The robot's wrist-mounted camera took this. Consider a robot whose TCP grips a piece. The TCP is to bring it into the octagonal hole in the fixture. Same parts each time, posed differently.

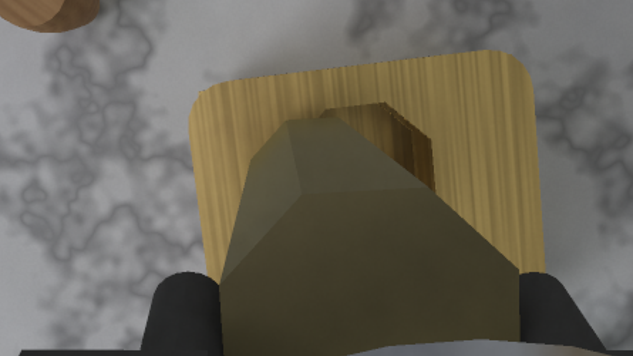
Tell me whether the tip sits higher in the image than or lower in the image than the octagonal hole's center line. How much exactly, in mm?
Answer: Lower, 1.1 mm

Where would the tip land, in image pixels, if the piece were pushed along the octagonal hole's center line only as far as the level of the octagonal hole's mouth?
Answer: [314, 180]

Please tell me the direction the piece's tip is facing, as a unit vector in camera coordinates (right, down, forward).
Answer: [0.01, -0.17, 0.98]

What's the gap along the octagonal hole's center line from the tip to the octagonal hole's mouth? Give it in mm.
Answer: Can't tell exactly from nearly end-on: roughly 0 to 16 mm. A side view would settle it.

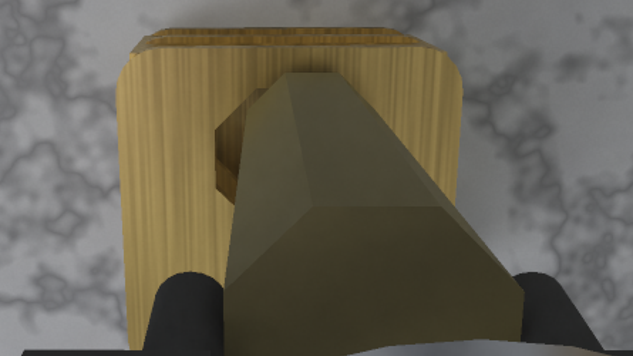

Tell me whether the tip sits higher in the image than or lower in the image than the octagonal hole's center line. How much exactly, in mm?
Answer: Higher, 7.1 mm

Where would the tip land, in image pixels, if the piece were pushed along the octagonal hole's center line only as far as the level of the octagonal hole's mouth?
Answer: [309, 133]

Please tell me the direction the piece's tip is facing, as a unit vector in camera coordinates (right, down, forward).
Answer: [0.00, -0.27, 0.96]

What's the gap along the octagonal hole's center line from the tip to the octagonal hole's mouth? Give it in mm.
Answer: Can't tell exactly from nearly end-on: roughly 0 to 18 mm. A side view would settle it.

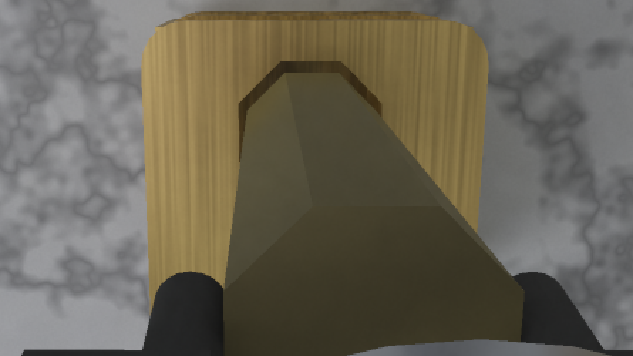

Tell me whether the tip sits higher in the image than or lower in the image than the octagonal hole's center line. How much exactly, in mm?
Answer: 0.0 mm

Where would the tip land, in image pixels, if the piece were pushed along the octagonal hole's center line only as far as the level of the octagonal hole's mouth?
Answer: [309, 133]

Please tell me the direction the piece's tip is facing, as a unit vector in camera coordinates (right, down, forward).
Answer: [0.00, -0.27, 0.96]

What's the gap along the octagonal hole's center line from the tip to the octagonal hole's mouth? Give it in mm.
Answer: Can't tell exactly from nearly end-on: roughly 0 to 20 mm. A side view would settle it.

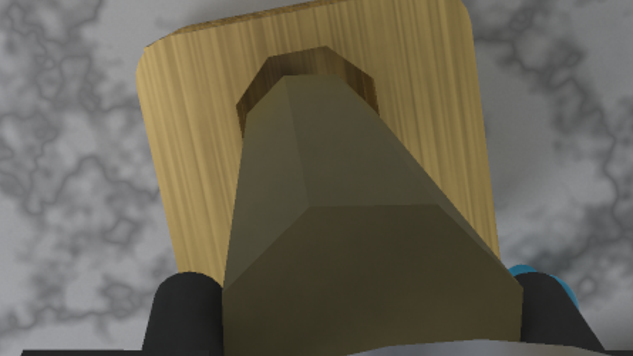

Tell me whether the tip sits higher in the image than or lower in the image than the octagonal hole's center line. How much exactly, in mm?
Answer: Lower, 3.1 mm

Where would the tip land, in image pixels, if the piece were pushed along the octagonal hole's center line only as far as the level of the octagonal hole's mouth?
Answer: [309, 131]

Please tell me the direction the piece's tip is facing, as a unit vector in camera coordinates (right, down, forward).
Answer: [0.00, -0.26, 0.96]

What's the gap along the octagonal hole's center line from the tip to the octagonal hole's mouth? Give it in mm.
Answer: Can't tell exactly from nearly end-on: roughly 0 to 26 mm. A side view would settle it.

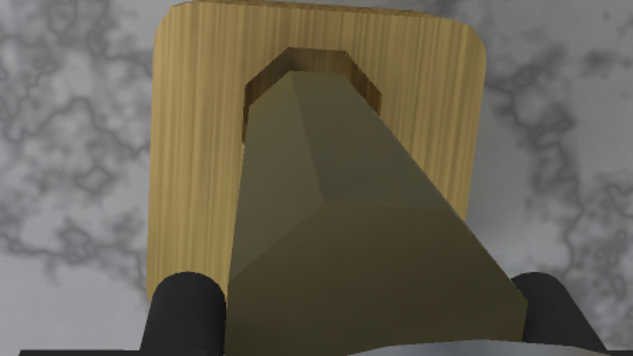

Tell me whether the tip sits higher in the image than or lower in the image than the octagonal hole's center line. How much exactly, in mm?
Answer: Lower, 2.3 mm

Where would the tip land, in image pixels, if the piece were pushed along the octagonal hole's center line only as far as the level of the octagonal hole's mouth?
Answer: [308, 126]

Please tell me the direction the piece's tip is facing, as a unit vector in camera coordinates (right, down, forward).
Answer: [0.00, -0.27, 0.96]

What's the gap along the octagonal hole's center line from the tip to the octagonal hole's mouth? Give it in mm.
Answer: Can't tell exactly from nearly end-on: roughly 5 to 31 mm. A side view would settle it.

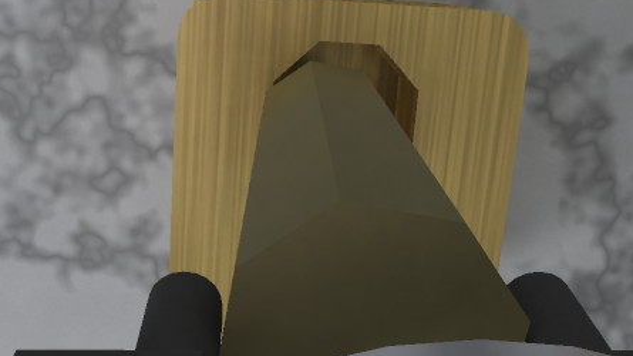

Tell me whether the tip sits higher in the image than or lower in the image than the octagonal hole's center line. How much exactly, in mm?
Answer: Lower, 2.9 mm

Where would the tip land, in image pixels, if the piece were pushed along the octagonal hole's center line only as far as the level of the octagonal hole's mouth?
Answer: [322, 126]

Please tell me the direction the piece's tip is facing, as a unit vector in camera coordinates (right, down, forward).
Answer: [0.03, -0.29, 0.96]

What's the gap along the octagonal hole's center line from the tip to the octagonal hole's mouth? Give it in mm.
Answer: Can't tell exactly from nearly end-on: roughly 0 to 18 mm. A side view would settle it.

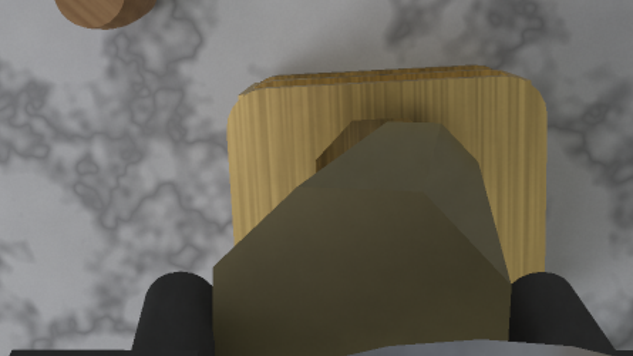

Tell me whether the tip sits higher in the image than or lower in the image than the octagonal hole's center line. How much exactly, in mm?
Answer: Higher, 4.6 mm

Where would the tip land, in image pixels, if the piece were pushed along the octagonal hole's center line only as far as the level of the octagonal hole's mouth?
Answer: [404, 169]

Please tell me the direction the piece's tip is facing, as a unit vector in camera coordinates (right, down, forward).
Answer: [0.21, -0.16, 0.96]

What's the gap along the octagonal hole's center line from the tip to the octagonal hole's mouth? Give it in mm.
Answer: Can't tell exactly from nearly end-on: roughly 14 to 41 mm. A side view would settle it.

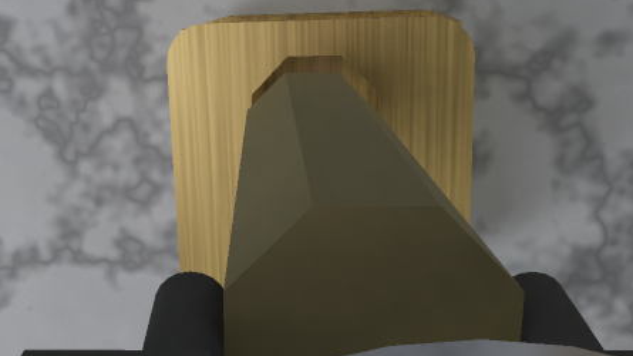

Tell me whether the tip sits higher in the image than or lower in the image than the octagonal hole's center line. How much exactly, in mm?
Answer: Higher, 1.3 mm

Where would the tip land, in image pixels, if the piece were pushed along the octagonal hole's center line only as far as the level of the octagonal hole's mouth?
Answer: [318, 115]

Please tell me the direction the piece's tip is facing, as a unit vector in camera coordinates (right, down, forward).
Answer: [0.00, -0.27, 0.96]

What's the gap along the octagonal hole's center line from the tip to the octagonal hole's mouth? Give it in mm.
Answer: Can't tell exactly from nearly end-on: roughly 25 to 53 mm. A side view would settle it.
